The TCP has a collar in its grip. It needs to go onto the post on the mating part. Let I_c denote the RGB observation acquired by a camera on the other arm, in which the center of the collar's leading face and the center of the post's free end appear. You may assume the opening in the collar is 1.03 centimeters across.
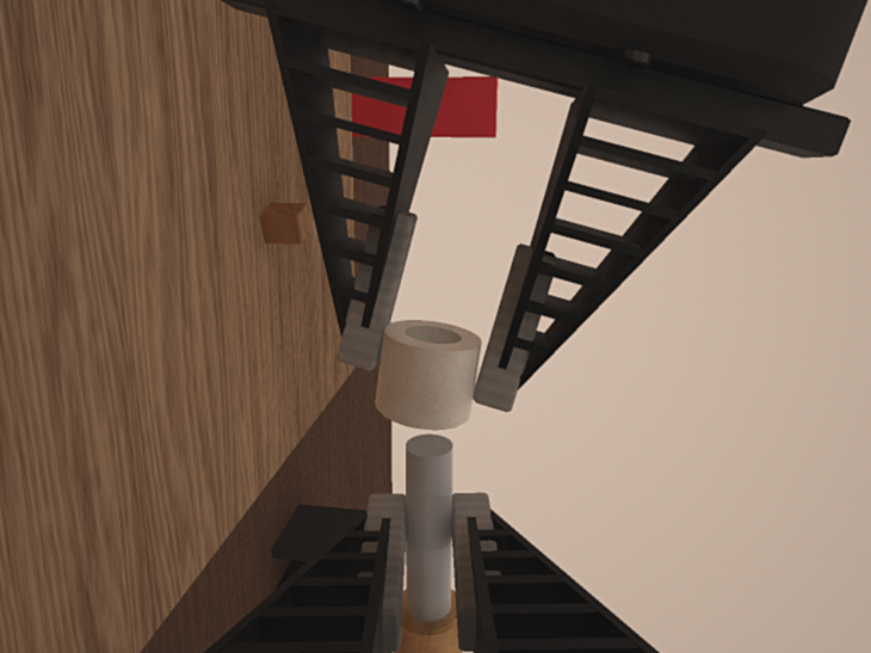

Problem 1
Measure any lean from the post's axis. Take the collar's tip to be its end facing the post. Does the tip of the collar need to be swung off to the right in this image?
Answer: Yes.
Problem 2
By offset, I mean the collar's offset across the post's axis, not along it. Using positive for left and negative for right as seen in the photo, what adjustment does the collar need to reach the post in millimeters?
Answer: -1.2 mm
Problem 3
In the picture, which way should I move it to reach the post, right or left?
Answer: right
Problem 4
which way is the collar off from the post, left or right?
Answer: left
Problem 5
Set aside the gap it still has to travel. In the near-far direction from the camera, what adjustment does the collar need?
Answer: Move it nearer the camera.
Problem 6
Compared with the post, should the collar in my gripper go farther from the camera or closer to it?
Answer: It should go closer to the camera.
